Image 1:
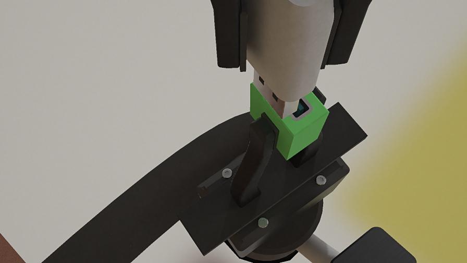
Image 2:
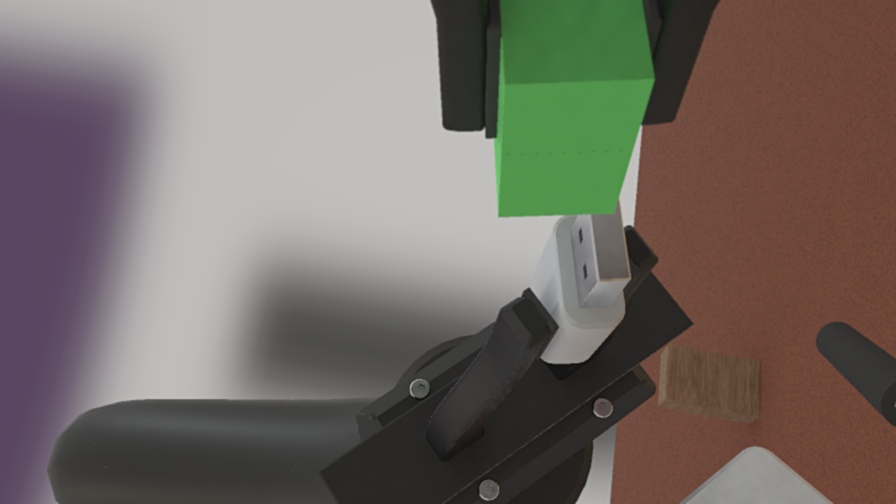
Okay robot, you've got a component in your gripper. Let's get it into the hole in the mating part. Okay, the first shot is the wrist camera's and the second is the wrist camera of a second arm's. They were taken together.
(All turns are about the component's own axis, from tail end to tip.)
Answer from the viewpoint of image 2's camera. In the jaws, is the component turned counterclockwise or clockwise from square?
clockwise
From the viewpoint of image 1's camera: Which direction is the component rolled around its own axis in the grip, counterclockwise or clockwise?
counterclockwise
